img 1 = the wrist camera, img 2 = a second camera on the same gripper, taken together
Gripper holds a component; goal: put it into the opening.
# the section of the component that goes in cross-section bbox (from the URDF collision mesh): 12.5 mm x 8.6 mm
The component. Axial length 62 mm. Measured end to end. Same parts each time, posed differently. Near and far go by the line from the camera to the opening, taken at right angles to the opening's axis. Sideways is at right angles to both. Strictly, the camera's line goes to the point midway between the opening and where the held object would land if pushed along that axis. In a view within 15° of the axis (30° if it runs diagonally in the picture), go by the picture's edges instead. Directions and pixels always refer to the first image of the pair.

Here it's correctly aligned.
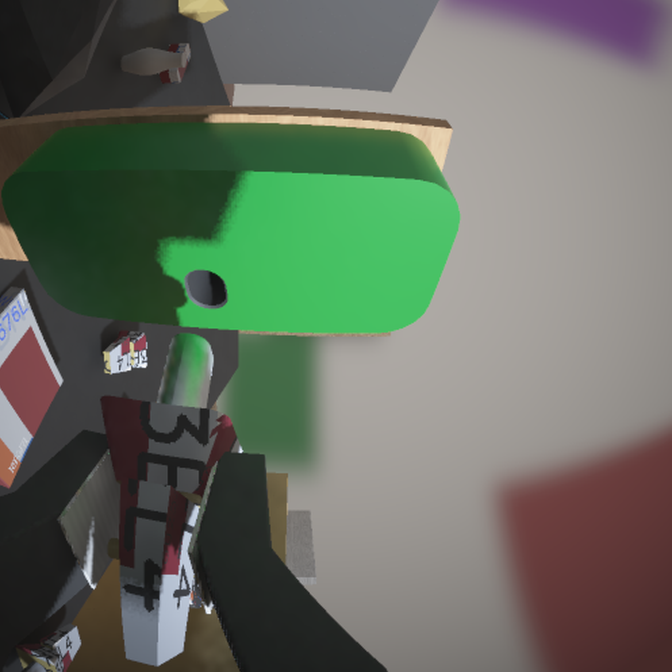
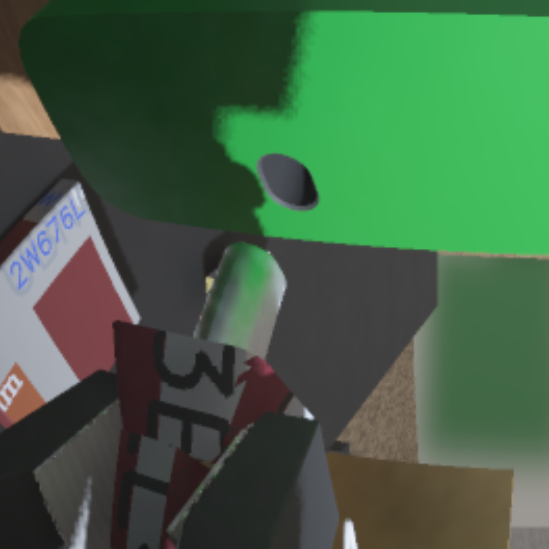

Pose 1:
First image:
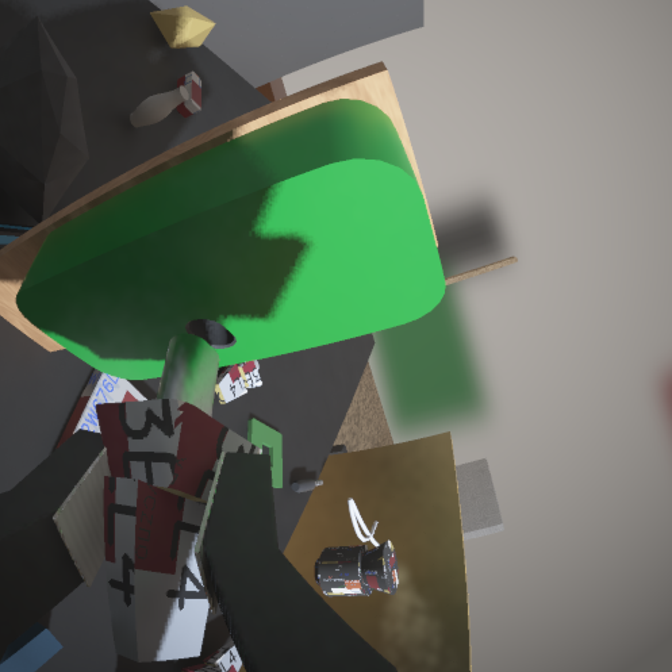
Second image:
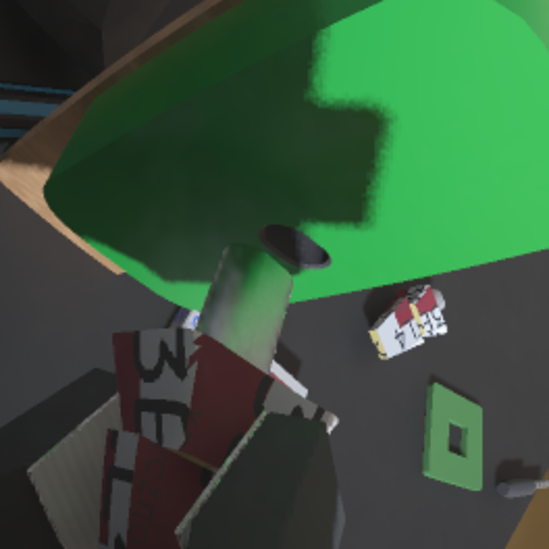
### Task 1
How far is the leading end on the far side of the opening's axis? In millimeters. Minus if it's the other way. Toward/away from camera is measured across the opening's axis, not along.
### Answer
-7.9
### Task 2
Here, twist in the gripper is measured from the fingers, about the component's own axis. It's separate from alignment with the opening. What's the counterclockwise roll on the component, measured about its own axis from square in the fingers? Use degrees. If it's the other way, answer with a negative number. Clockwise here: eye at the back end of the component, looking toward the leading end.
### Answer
24
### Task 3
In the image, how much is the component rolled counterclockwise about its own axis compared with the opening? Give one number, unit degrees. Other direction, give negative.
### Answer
-2
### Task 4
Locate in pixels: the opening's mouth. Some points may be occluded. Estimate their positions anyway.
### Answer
[211, 334]
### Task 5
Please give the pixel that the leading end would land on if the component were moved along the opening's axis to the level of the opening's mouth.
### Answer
[200, 315]

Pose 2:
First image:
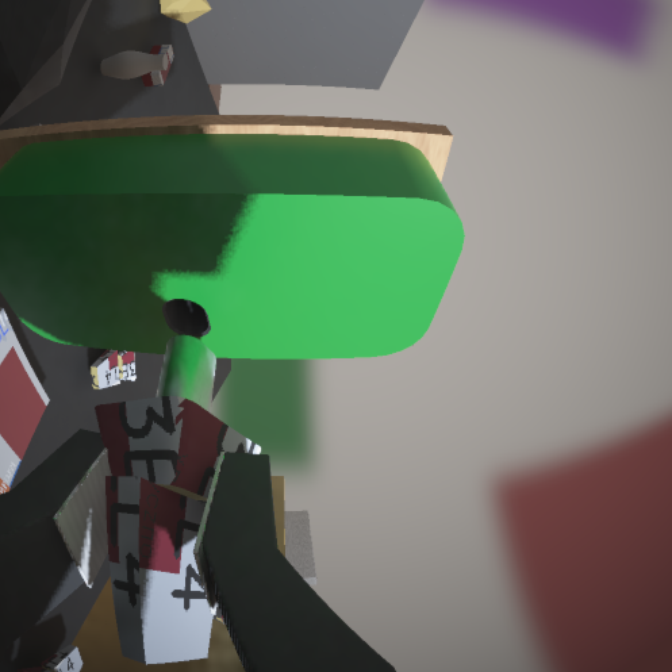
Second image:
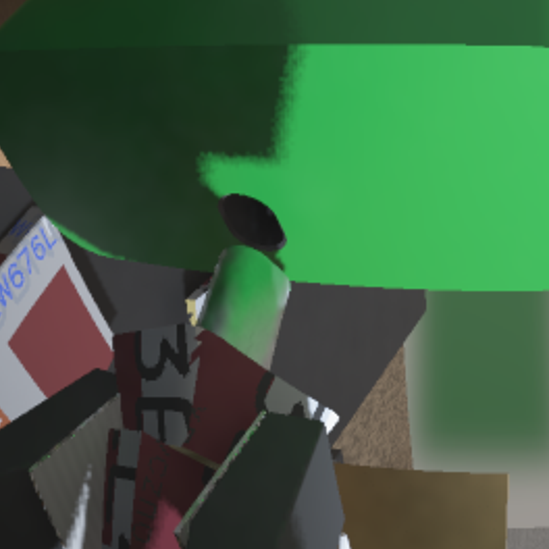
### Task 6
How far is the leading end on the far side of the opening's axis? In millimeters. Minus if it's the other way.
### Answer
2.0
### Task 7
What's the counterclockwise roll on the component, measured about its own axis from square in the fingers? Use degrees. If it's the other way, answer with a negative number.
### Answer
24
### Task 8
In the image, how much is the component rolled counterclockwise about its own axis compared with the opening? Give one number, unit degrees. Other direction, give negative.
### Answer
24
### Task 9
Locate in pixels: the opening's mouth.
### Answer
[186, 319]
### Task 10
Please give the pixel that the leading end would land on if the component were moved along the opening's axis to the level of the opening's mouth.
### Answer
[196, 326]
